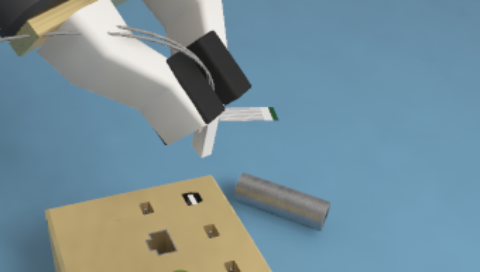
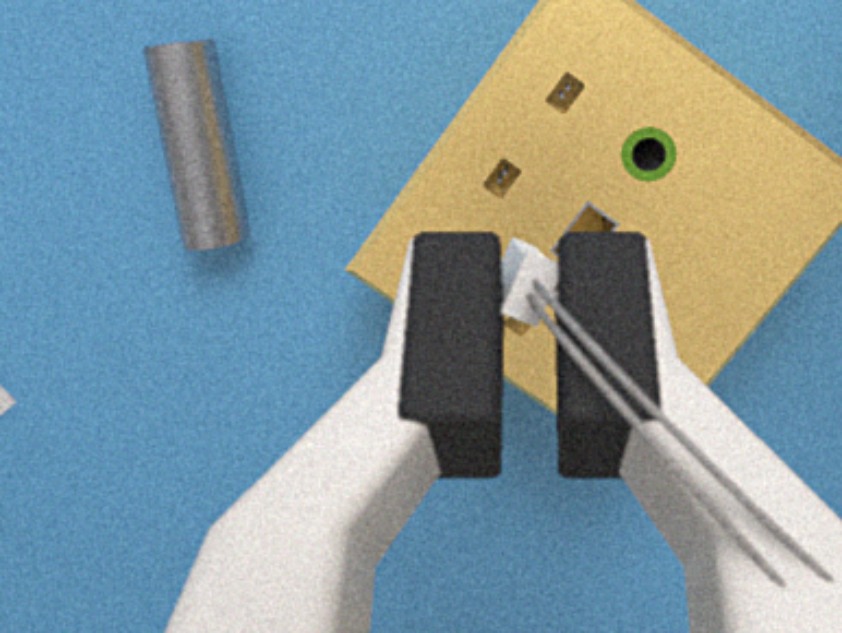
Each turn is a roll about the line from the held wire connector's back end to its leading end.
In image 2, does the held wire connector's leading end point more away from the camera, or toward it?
Away
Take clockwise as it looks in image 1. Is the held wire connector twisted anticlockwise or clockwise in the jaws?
Clockwise
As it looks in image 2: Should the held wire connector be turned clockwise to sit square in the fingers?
No
